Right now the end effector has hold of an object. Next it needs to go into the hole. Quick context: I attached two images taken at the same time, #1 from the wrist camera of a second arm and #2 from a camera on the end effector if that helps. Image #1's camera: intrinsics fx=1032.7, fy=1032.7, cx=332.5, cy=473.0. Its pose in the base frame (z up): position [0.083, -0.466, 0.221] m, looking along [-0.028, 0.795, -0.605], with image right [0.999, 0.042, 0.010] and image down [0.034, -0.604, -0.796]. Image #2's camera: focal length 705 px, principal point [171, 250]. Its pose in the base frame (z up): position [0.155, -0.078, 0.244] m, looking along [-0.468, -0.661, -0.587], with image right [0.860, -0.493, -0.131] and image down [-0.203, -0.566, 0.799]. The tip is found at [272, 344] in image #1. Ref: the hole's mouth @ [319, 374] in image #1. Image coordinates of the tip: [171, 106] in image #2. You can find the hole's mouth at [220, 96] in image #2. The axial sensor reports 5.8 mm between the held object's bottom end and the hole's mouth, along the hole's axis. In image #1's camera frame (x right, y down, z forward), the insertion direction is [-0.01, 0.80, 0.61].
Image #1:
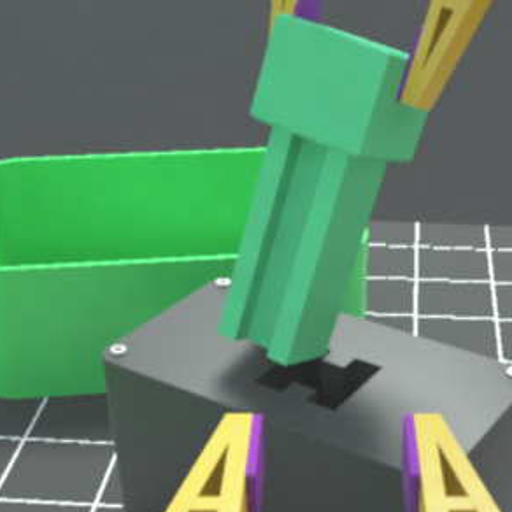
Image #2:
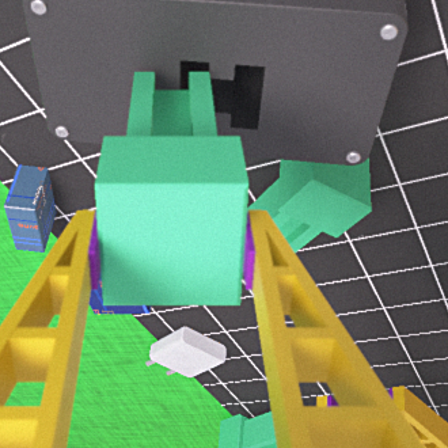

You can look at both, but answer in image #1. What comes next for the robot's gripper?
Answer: Swing the object's tail end 17° left and 13° closer to the camera, pivoting on its tip. Move the object 13.5 mm right and 7.7 mm closer to the camera. Then slide it straight in.
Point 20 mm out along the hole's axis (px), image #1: [319, 312]
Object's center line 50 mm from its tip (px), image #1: [322, 174]
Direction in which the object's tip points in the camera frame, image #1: [-0.30, 0.87, 0.38]
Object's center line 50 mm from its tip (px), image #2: [171, 177]
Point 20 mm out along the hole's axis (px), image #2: [214, 139]
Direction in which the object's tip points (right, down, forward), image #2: [0.00, -0.55, 0.83]
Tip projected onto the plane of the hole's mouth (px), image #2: [174, 95]
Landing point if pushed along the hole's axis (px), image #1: [272, 361]
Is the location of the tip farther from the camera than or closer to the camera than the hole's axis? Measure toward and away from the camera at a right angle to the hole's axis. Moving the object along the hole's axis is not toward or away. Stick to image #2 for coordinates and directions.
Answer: Farther
